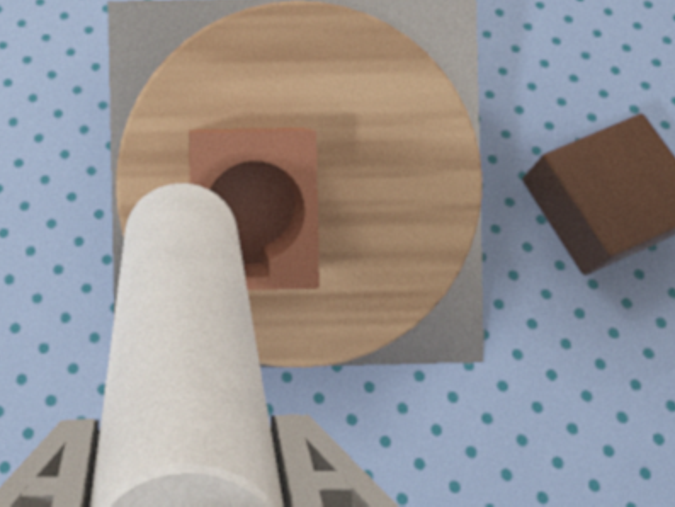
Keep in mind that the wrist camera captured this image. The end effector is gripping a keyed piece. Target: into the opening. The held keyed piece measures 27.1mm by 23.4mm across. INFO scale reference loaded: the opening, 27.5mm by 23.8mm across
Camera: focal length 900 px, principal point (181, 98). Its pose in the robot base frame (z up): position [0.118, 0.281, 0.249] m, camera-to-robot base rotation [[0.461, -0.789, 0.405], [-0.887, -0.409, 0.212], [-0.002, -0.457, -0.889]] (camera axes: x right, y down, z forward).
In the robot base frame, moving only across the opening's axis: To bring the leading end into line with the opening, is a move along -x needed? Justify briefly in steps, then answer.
Move right ≈ 17.5 mm, along [0.46, -0.89, -0.01]
Move toward the bottom of the picture ≈ -2.2 mm, along [-0.79, -0.41, -0.46]
x: 17.5 × 0.46 + -2.2 × -0.79 = 9.8 mm
Answer: No
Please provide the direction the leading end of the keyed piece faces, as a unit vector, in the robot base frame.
[0.59, 0.32, -0.74]
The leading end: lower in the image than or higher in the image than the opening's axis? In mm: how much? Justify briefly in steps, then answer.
Leading end at (181, 234), opening at (254, 210)
Gap along the axis ≈ 22.6 mm
Pushed straight in, it lands at (180, 220)
Its miss has a component of 9.4 px toward the bottom of the picture
Scale that way ≈ 4.25 px/mm
Offset = 9.4 / 4.25 = 2.2 mm
Answer: Lower, 2.2 mm
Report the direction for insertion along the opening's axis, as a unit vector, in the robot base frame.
[0.40, 0.22, -0.89]
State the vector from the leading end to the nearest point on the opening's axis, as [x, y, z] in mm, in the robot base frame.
[9.9, -14.6, 0.8]
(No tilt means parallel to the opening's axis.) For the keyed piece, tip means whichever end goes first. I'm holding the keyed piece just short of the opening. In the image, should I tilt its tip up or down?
Down
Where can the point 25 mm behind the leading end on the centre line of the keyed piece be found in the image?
(182, 290)
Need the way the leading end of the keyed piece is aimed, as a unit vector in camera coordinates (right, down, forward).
[-0.01, -0.26, 0.96]
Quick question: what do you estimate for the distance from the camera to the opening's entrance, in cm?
21.4 cm
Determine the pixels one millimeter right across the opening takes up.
4.2
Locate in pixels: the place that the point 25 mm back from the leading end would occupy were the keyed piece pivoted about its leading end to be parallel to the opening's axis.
(182, 255)
